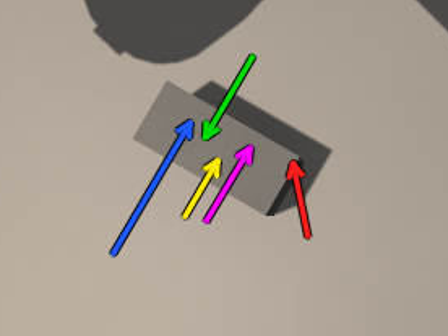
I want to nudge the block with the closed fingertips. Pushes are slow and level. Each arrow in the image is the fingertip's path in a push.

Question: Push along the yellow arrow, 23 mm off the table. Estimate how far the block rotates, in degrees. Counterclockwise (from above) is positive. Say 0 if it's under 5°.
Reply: 0
